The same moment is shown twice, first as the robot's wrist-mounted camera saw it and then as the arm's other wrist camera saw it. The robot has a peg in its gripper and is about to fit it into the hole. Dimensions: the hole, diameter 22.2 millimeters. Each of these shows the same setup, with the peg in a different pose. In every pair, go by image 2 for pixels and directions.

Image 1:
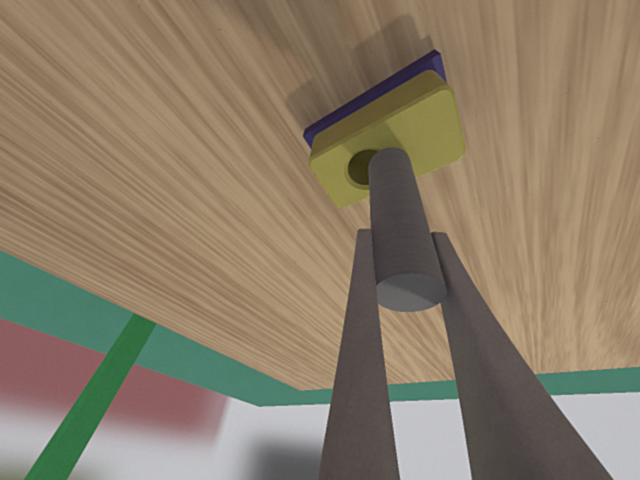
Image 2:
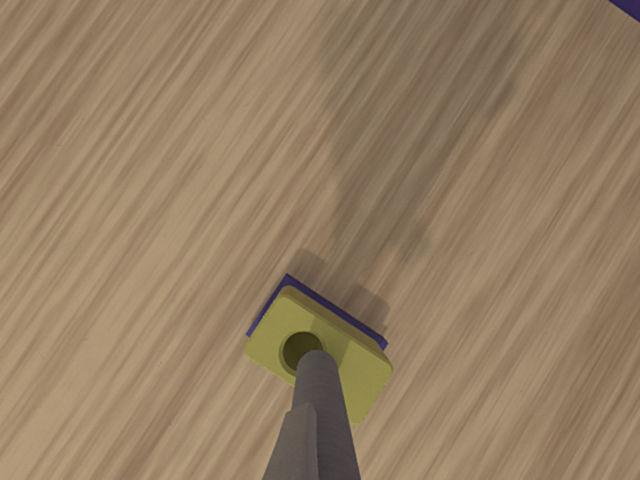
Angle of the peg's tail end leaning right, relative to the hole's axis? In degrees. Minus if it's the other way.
-1
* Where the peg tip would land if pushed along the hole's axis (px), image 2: [317, 369]
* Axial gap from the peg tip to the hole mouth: 1.7 mm

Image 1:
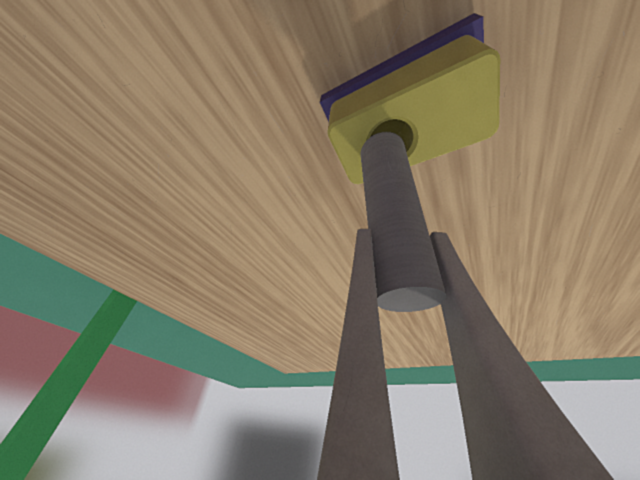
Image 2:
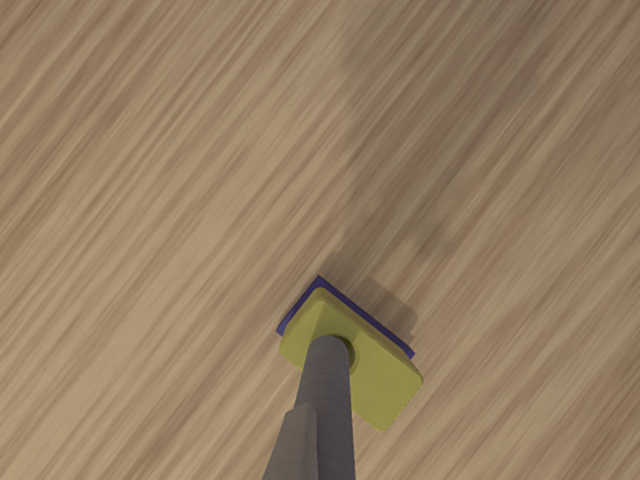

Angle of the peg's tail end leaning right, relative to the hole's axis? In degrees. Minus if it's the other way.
-5
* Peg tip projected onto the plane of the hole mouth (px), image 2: [327, 351]
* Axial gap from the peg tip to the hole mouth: 4.2 mm

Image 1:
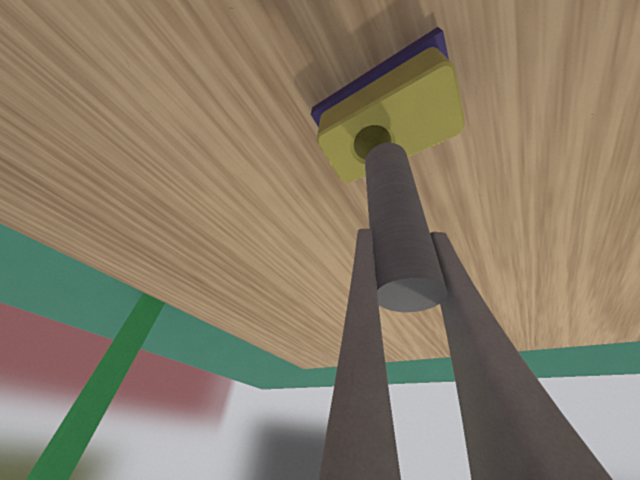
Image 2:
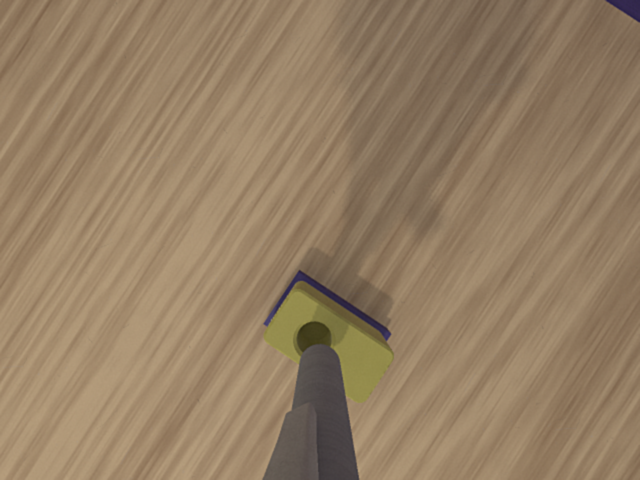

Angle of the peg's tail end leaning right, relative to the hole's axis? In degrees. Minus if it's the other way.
0
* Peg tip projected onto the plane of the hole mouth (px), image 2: [319, 347]
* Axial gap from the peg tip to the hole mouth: 20.5 mm
